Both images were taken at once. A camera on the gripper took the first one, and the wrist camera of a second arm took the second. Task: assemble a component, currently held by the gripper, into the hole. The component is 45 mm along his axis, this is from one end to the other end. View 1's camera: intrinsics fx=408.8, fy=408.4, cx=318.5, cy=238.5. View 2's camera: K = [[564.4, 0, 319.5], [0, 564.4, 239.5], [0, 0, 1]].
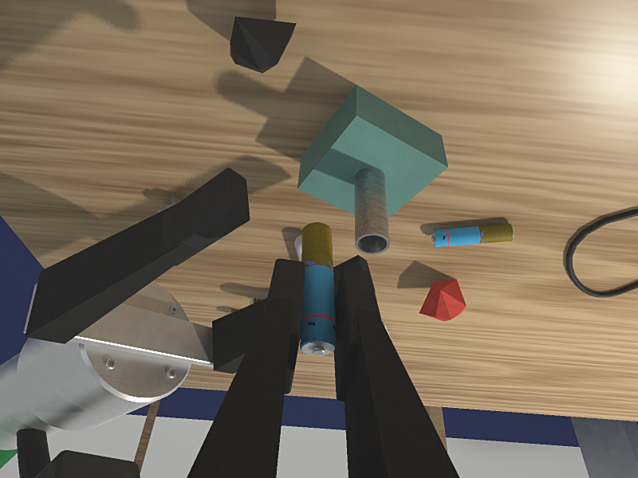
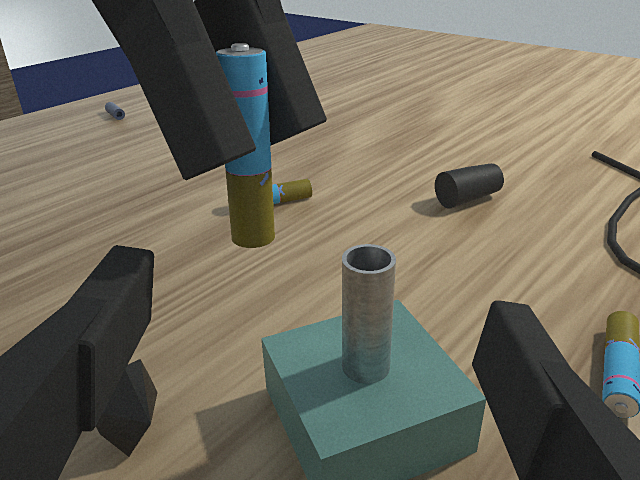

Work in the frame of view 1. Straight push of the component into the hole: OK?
No. Tilt the component's tail end 4 degrees left, pivoting on its tip. Shift the component 20.9 mm right and 20.6 mm farther from the camera. Then guide it straight in.
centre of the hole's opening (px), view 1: [372, 244]
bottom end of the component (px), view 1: [316, 231]
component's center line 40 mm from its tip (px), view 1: [318, 335]
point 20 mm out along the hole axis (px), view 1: [373, 286]
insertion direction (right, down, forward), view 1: [0.05, -0.79, 0.61]
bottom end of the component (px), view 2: [253, 239]
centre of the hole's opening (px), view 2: [368, 258]
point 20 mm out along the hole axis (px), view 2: [370, 189]
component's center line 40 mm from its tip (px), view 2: [241, 70]
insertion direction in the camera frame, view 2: [0.02, 0.86, 0.52]
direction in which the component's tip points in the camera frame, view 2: [0.01, 0.89, 0.46]
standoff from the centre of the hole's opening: 10.1 mm
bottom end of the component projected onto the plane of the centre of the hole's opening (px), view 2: [256, 273]
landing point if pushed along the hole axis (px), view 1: [318, 210]
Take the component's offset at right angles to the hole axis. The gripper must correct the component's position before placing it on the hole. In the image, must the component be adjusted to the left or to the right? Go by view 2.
To the right
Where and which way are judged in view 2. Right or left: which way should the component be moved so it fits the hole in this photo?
right
